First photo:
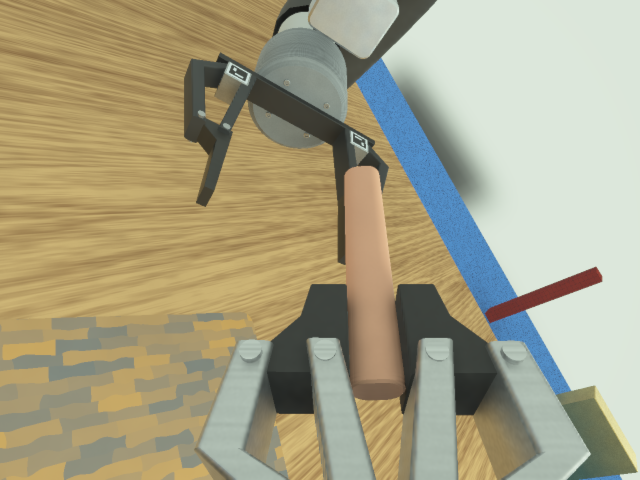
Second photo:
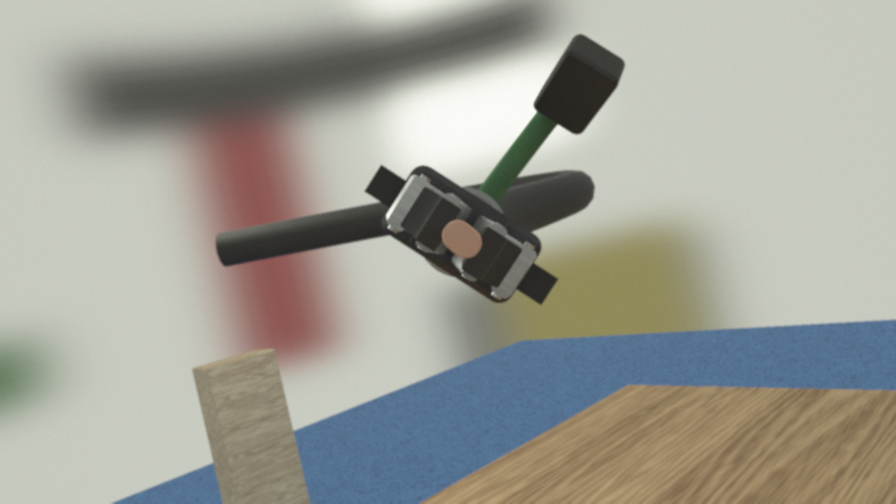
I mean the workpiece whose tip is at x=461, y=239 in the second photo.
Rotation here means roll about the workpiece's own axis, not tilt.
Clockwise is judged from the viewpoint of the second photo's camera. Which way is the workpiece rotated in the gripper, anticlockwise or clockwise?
Clockwise
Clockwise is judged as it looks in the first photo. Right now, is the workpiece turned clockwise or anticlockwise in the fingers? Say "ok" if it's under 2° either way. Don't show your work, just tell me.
Anticlockwise
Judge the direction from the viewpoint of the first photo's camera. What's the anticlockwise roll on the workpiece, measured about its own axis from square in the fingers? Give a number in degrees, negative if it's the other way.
+7
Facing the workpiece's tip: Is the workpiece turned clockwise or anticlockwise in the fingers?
Clockwise
